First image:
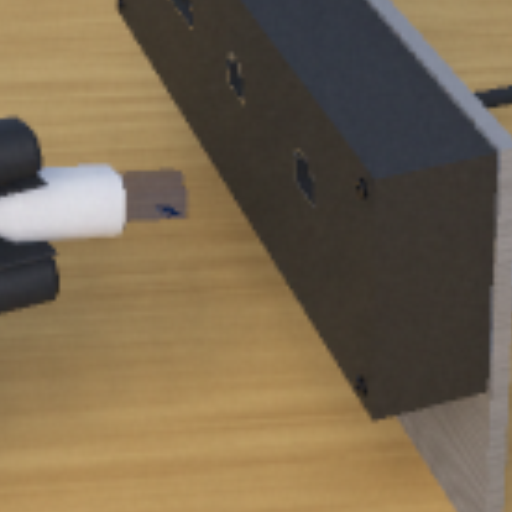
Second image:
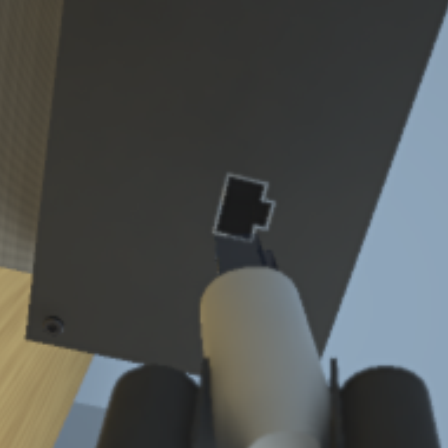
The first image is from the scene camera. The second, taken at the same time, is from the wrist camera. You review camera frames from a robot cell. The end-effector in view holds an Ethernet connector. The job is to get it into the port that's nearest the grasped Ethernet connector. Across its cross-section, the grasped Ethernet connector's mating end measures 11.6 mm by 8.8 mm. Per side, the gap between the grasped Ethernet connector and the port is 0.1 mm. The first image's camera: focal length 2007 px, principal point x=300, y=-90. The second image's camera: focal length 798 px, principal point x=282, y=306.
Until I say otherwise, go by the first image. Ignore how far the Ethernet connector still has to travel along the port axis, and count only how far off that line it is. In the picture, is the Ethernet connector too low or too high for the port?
It's too high in the picture.
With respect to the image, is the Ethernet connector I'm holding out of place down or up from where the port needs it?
up
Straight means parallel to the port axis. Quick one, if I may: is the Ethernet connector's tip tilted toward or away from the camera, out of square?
Away
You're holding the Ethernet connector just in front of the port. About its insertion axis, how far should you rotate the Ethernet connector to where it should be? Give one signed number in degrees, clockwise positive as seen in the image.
+15°
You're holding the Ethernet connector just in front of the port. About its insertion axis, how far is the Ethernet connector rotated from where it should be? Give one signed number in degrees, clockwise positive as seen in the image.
-15°
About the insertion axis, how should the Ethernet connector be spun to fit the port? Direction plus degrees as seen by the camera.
CW 15°
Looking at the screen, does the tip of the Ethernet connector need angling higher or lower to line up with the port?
Higher
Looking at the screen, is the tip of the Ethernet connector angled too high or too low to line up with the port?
Too low
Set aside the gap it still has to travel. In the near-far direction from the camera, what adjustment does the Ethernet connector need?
Move it nearer the camera.
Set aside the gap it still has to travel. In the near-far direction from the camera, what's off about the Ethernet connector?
It's too far from the camera.
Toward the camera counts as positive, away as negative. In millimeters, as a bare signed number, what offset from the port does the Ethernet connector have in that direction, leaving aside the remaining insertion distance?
-2.8
